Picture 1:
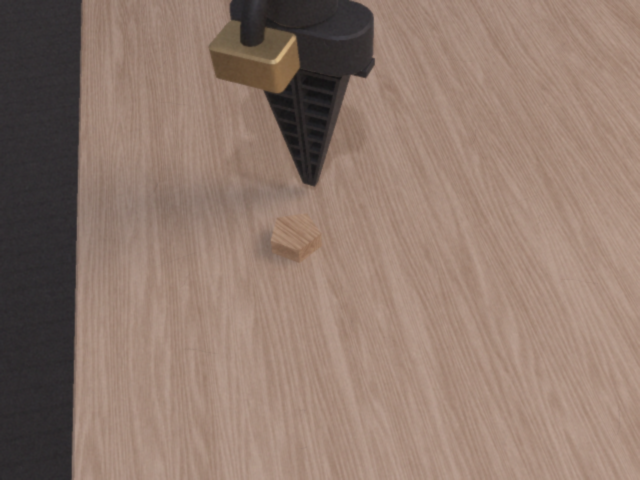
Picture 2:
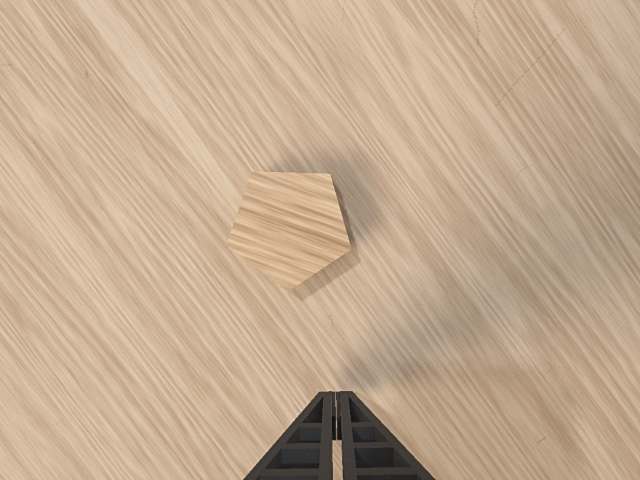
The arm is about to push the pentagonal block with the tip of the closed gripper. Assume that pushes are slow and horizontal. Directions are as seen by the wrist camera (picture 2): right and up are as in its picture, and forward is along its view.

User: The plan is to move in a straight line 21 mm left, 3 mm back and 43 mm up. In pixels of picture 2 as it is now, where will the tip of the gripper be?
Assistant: [266, 260]

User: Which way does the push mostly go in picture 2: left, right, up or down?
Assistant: up

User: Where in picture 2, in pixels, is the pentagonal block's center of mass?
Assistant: [291, 225]

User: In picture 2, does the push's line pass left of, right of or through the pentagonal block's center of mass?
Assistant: Left of it

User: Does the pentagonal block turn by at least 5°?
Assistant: Yes

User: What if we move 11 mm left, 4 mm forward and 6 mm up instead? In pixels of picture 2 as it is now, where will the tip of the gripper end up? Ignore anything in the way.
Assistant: [301, 378]

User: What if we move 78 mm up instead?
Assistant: [335, 148]

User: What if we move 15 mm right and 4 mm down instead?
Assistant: [383, 415]
